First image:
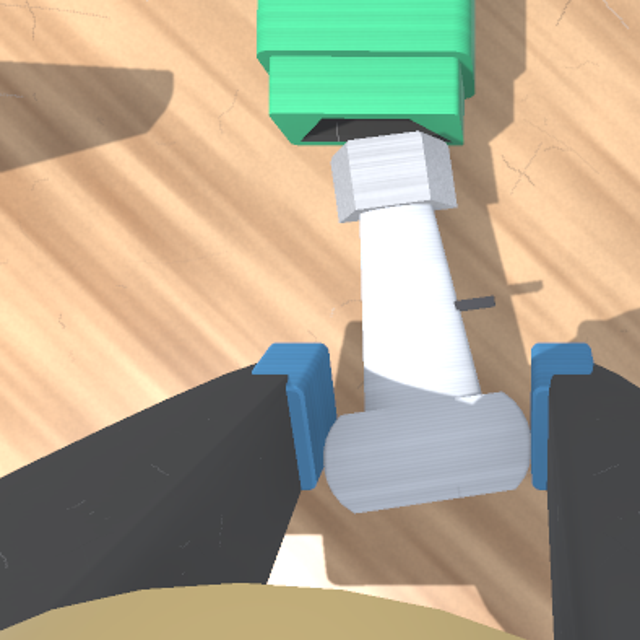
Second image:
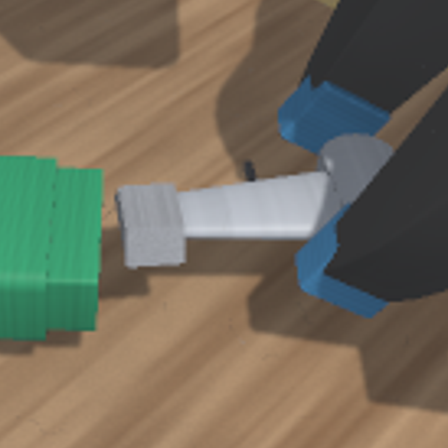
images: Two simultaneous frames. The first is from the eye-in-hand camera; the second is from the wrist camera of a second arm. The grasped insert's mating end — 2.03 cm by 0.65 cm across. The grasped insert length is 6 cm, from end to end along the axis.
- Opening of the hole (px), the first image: x=371, y=130
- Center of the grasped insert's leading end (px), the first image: x=386, y=142
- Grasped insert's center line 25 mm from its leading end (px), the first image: x=407, y=290
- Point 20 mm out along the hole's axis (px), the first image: x=370, y=245
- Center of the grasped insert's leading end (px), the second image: x=120, y=219
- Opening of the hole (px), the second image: x=100, y=247
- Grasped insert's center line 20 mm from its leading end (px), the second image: x=219, y=212
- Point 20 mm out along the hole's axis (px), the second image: x=201, y=250
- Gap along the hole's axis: 3.8 mm
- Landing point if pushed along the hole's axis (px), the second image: x=101, y=218
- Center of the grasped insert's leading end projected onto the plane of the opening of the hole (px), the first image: x=386, y=120
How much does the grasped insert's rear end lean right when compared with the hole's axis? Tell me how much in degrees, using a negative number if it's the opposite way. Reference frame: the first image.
8
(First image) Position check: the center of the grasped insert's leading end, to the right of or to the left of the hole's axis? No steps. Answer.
Right
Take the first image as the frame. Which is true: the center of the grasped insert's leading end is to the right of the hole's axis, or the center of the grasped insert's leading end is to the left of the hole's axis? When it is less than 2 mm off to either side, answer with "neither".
Right
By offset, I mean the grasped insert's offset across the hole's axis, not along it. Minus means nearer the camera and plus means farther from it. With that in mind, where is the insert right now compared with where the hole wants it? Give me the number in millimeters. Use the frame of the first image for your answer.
-5.1 mm
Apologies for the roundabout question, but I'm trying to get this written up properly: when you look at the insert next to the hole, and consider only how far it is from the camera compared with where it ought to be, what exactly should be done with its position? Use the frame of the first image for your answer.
Move it farther from the camera
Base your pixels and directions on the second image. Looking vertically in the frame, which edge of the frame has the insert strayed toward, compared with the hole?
The top edge
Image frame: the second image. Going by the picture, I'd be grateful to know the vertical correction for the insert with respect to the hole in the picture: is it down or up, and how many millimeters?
Down, 5.6 mm
